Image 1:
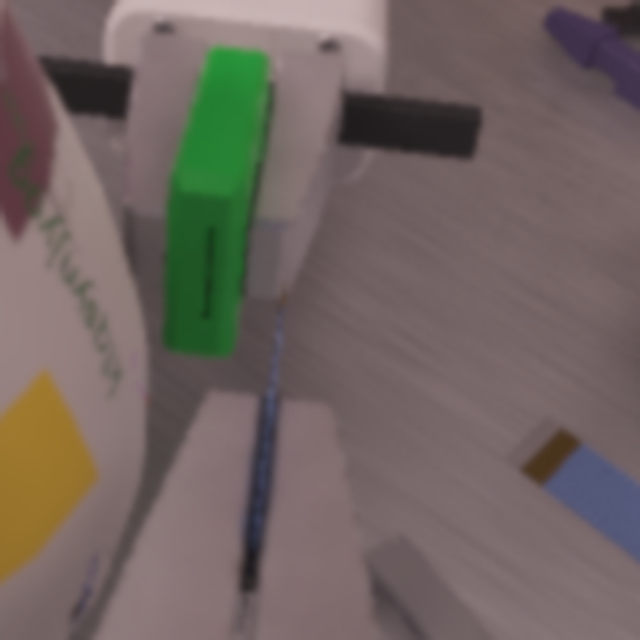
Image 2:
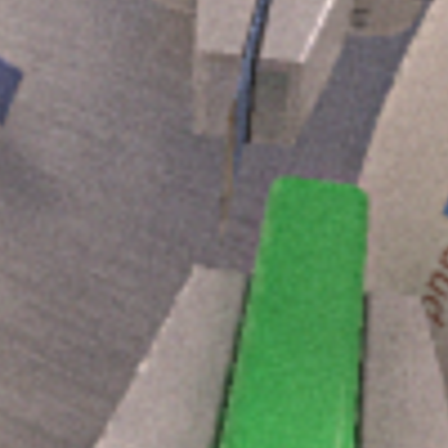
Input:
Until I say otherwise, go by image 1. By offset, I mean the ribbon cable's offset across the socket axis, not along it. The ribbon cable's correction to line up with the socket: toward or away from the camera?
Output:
Away

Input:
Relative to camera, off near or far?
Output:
Near

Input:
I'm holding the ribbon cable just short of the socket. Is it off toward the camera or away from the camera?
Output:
It's off toward the camera.

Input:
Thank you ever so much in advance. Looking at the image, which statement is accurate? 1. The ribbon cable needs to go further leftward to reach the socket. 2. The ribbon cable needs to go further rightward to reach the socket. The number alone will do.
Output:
1

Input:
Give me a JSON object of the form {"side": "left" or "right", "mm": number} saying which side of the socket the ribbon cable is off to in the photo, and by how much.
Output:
{"side": "right", "mm": 12.2}
